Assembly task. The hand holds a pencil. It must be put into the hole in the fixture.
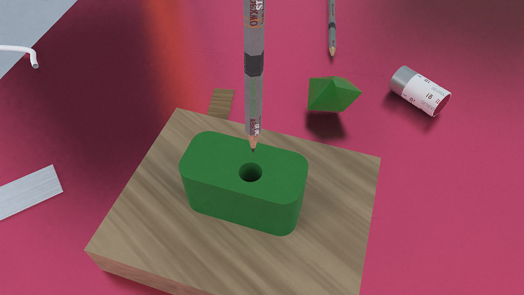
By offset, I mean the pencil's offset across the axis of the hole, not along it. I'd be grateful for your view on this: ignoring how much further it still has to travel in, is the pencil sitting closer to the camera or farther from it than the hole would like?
closer

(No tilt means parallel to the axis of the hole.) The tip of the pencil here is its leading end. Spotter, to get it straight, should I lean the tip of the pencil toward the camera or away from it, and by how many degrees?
Away from the camera, 2°

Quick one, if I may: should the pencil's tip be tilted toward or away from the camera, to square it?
Away

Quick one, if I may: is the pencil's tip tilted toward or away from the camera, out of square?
Toward

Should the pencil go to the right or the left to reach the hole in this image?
The left
